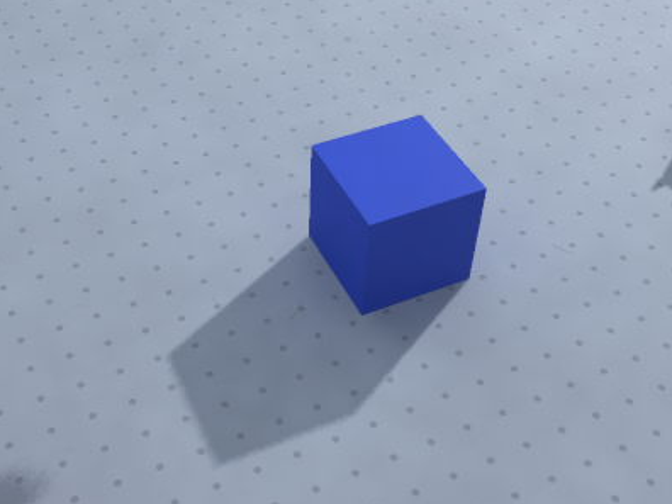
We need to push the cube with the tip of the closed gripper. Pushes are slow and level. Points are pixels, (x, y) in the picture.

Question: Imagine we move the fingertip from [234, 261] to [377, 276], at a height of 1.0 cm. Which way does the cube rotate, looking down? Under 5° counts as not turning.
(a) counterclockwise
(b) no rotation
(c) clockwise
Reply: a

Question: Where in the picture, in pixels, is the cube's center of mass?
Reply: [391, 213]

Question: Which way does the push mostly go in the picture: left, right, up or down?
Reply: right
